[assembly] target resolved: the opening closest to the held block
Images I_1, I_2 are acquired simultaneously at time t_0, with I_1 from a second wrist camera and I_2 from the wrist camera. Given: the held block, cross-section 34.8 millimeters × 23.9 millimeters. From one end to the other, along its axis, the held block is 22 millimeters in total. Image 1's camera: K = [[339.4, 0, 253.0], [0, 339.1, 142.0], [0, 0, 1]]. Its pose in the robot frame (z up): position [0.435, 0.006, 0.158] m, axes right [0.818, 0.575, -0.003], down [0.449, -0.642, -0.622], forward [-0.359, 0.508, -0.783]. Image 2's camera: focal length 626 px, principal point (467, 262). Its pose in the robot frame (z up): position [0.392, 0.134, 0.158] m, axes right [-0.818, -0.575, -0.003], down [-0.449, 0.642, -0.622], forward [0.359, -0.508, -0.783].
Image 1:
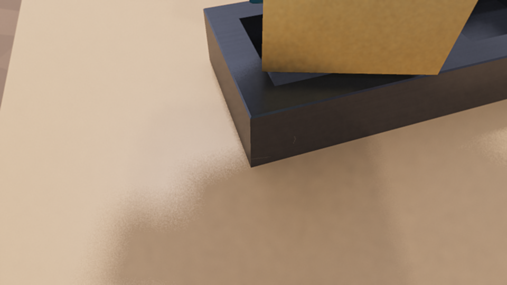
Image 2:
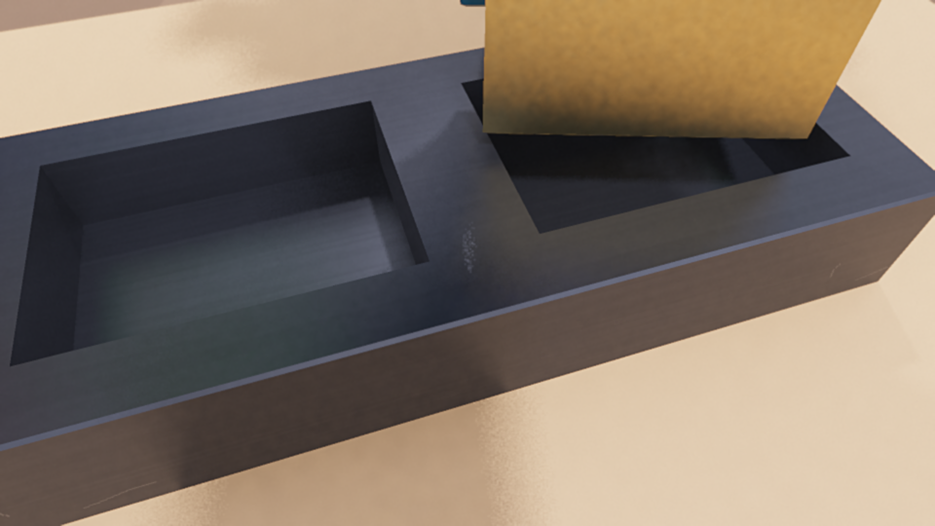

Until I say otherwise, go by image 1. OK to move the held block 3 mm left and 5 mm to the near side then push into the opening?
No. That move goes the wrong way. Roll the held block 19.6 degrees counterclockwise, as seen from its upper end. Move the held block 3 mm left and 5 mm to the far side. Then slide it straight in.

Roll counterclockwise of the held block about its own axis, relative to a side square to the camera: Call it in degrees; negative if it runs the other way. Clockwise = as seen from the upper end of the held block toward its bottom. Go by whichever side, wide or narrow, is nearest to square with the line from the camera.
14.8
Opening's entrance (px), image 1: (329, 33)
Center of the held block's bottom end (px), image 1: (340, 40)
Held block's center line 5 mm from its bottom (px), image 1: (345, 19)
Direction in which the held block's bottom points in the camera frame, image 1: [0.00, 0.62, 0.78]
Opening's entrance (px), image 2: (644, 117)
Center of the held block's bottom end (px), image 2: (628, 74)
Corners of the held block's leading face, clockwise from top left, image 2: (490, 21), (746, 25), (797, 138), (488, 133)
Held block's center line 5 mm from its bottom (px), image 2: (637, 36)
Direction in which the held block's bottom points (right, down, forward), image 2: [0.00, 0.62, 0.78]
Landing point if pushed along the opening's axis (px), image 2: (625, 88)
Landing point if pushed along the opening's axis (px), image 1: (338, 48)

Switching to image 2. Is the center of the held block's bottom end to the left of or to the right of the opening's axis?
Left
